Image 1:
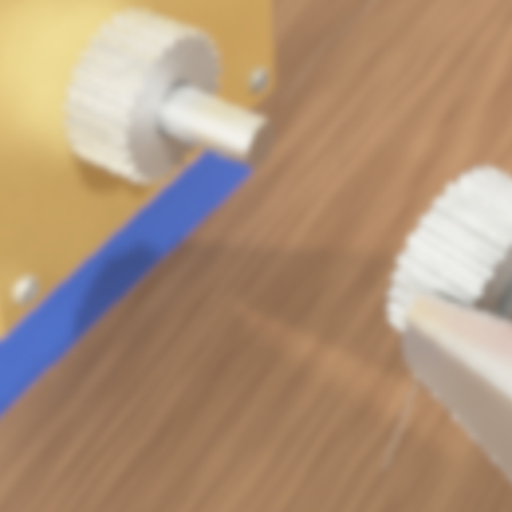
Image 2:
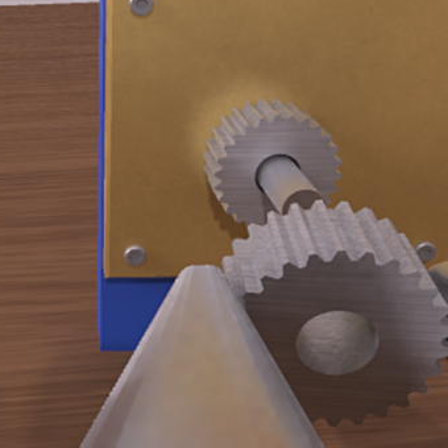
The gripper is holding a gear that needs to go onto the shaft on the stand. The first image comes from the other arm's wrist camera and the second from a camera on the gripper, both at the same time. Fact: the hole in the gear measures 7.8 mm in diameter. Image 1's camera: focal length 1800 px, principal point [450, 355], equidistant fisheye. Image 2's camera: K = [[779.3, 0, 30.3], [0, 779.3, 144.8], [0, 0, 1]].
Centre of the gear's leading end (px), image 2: [316, 285]

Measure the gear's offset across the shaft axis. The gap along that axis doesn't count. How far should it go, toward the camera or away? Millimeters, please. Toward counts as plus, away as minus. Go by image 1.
-10.5 mm

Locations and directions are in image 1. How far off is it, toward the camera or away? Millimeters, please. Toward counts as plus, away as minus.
+10.5 mm
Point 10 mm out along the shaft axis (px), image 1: [326, 171]
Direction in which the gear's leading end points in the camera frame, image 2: [0.13, -0.41, 0.90]
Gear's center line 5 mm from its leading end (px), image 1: [480, 269]
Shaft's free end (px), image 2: [303, 209]

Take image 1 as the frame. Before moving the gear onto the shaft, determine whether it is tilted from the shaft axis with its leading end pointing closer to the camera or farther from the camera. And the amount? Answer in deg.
1° farther
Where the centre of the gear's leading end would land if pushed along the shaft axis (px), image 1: [215, 150]
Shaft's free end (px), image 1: [260, 144]

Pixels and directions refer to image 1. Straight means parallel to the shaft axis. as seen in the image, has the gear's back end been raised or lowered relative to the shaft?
it's been lowered.

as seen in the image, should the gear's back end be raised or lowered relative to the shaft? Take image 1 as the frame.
it should be raised.
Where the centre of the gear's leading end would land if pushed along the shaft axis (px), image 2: [244, 175]
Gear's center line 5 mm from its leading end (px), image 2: [326, 312]
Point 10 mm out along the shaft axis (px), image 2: [326, 238]
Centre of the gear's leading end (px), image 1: [445, 248]
